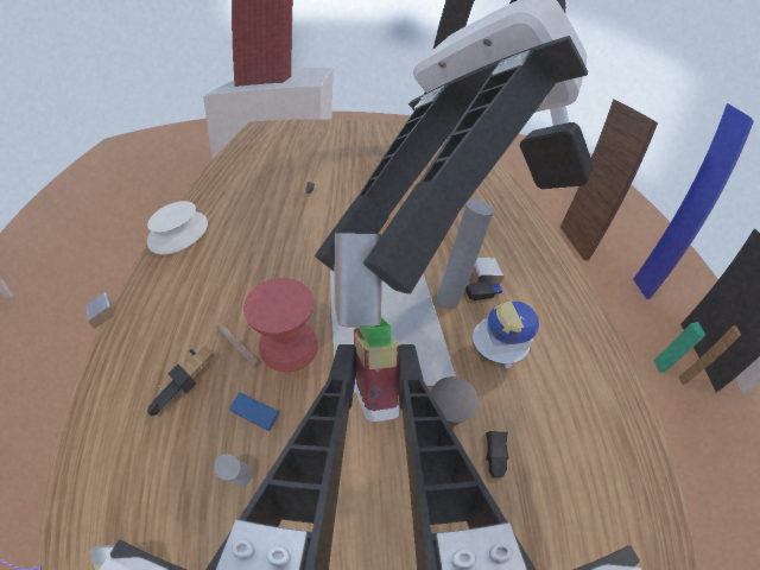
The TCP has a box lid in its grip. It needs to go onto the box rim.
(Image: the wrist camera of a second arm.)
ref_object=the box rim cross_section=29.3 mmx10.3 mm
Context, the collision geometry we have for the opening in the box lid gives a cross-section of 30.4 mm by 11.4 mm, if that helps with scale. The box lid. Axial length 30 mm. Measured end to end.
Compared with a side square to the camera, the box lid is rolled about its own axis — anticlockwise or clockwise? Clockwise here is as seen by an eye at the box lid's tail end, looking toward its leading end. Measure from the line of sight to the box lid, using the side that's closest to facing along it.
Anticlockwise
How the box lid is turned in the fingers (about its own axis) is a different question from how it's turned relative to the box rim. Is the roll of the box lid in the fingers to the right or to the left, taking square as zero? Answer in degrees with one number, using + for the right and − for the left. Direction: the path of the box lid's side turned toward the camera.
-21.2
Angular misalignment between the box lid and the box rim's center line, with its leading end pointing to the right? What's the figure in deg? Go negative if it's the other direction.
-2.8
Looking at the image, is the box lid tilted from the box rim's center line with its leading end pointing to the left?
Yes
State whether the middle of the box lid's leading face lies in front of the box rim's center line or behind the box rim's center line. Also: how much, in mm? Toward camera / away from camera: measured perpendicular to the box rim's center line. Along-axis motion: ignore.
In front, 31.2 mm
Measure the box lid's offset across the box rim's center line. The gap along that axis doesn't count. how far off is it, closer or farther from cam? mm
closer, 31.2 mm
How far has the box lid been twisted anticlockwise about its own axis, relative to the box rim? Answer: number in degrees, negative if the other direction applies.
-2.9
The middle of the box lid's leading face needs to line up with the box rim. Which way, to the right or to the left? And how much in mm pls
Right, 7.8 mm
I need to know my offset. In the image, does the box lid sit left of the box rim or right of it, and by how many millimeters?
Left of it, 7.8 mm
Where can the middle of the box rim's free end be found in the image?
(373, 319)
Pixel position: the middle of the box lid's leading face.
(355, 314)
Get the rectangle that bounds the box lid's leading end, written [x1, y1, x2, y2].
[334, 303, 382, 327]
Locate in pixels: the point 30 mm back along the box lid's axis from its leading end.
(356, 234)
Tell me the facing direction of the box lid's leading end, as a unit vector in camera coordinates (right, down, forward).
[-0.03, 0.99, 0.16]
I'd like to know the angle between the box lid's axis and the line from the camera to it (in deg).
75.3°
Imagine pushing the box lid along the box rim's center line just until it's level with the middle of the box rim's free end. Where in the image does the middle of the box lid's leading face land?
(356, 341)
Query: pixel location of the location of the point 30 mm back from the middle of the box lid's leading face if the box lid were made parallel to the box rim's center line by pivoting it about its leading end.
(352, 234)
